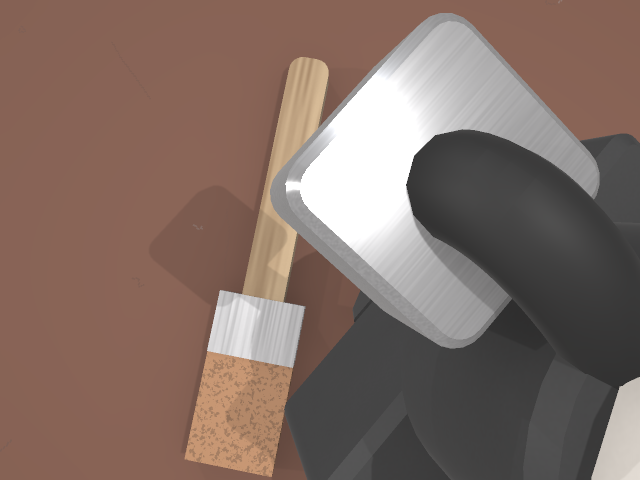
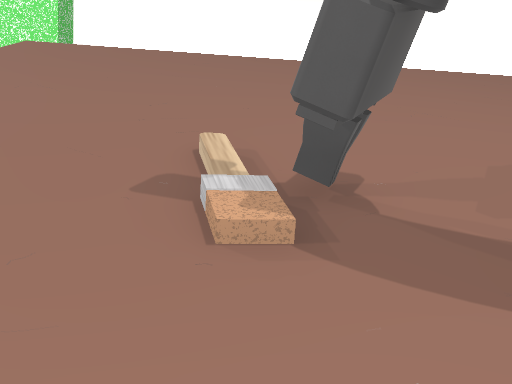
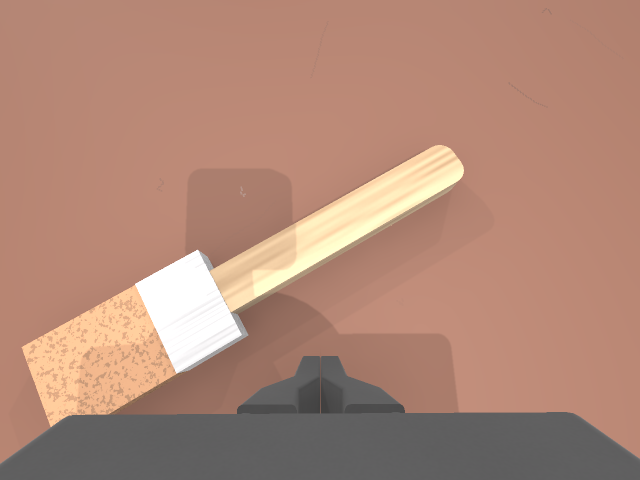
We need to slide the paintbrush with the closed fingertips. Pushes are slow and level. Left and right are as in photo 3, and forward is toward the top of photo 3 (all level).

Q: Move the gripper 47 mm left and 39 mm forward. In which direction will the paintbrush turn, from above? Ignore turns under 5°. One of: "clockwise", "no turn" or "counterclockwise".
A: clockwise
